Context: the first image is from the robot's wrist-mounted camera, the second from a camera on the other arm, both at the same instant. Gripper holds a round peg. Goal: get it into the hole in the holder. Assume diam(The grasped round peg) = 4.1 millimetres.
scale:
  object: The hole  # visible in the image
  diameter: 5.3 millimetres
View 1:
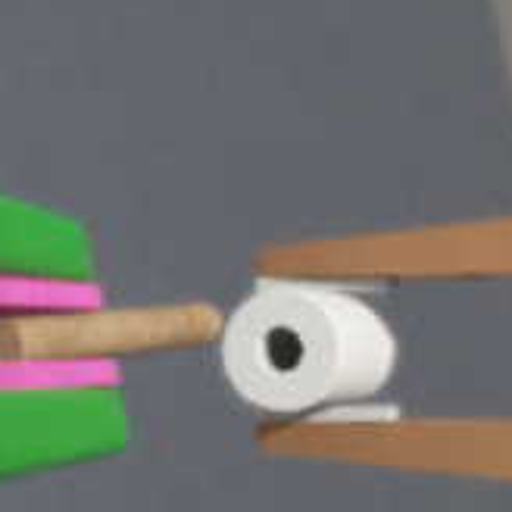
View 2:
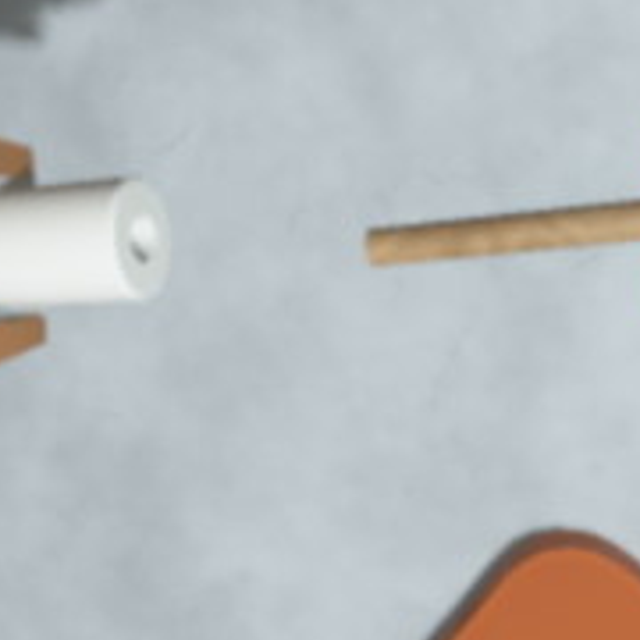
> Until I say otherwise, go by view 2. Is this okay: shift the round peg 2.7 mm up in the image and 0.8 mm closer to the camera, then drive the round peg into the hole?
No. Tilt the round peg's rear end 2° down in the image, pivoting on its tip. Then make that move, and slide it straight in.
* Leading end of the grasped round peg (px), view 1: (202, 324)
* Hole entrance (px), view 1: (280, 350)
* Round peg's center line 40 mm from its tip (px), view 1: (45, 341)
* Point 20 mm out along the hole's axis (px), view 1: (230, 350)
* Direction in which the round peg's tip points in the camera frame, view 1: [0.26, -0.04, 0.96]
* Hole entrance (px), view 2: (143, 237)
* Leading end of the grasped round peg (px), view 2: (370, 247)
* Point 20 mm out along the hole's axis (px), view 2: (305, 226)
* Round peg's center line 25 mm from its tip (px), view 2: (603, 223)
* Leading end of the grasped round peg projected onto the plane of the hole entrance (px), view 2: (147, 260)
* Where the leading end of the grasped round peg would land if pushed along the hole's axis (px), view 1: (273, 326)
